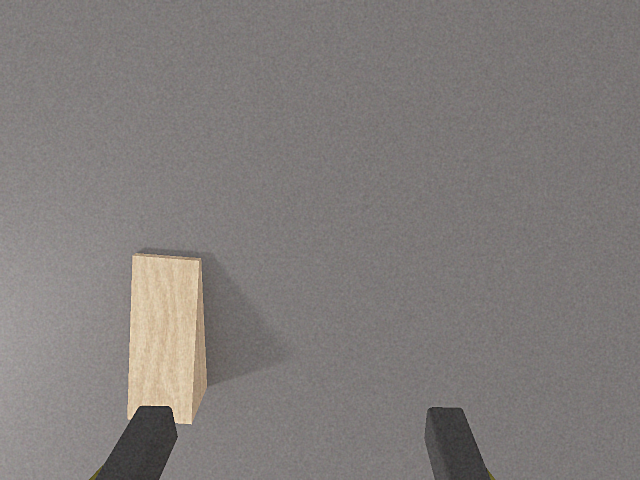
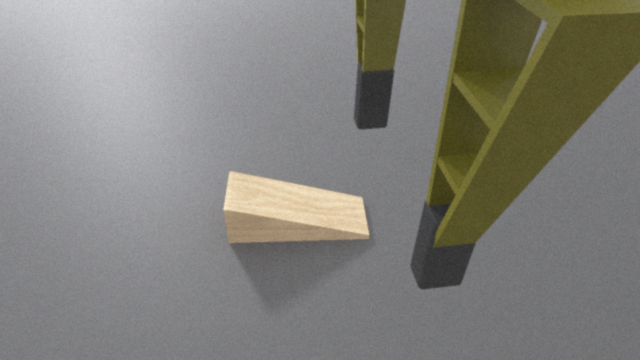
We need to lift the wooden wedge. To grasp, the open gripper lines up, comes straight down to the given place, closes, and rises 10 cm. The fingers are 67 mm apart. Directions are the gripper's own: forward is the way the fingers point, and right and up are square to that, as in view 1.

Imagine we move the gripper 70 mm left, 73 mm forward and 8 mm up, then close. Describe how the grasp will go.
A finger catches its edge, and pushes it aside.

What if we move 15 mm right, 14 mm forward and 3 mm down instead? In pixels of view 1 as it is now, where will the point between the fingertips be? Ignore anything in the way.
[353, 393]

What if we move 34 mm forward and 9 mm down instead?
[308, 365]

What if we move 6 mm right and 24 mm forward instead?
[324, 363]

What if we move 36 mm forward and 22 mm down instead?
[309, 387]
